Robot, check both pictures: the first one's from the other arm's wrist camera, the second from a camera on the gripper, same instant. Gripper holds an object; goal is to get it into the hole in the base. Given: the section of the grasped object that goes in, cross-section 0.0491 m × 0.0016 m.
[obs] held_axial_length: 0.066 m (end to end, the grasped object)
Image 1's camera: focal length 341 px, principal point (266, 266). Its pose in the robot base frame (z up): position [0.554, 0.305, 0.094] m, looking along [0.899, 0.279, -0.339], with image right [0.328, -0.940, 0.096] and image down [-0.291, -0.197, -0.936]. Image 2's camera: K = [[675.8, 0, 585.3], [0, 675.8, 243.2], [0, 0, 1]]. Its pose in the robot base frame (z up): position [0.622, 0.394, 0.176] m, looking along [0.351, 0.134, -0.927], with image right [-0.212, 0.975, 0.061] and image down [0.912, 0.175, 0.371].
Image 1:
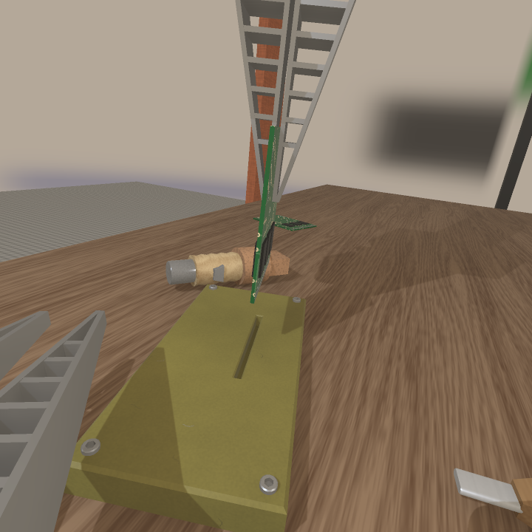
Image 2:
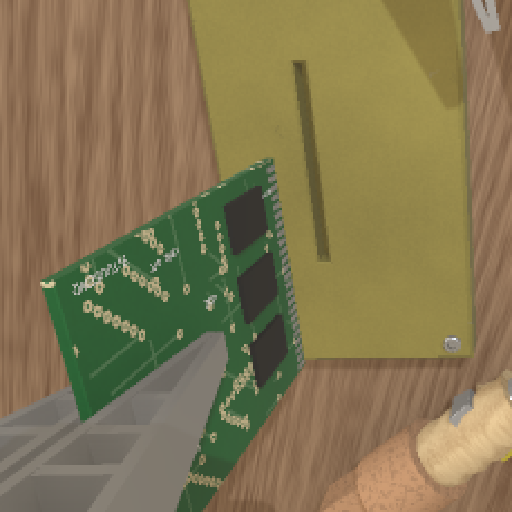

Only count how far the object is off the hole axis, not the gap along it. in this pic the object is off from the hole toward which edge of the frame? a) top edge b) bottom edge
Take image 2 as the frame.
b
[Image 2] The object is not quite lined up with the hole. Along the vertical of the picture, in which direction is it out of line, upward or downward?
Downward
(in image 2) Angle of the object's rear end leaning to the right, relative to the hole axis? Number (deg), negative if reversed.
-1.5
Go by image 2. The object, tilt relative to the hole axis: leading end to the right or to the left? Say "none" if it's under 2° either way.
none
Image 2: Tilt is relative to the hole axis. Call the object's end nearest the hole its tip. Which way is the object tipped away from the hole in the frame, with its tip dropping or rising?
dropping
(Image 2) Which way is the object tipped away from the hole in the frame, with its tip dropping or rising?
dropping
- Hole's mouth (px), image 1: (250, 341)
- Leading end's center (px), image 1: (261, 279)
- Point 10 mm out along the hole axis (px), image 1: (252, 321)
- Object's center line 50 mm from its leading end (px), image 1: (274, 168)
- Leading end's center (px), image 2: (286, 266)
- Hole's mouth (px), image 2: (311, 167)
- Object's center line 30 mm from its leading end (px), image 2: (223, 328)
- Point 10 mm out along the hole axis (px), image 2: (298, 179)
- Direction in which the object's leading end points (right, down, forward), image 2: [-0.04, -0.34, 0.94]
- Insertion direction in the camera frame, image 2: [-0.06, -0.37, 0.93]
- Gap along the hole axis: 23.5 mm
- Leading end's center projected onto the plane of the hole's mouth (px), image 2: (319, 228)
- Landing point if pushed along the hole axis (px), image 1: (256, 324)
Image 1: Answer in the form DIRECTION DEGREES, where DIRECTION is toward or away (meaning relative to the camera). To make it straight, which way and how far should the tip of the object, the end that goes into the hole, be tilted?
toward 1.9
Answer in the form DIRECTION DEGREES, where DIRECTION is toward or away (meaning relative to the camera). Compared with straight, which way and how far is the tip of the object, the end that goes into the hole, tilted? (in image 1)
away 1.9
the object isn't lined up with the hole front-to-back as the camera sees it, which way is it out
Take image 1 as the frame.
back, away from the camera
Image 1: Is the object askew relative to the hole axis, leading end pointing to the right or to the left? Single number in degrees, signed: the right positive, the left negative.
-1.3
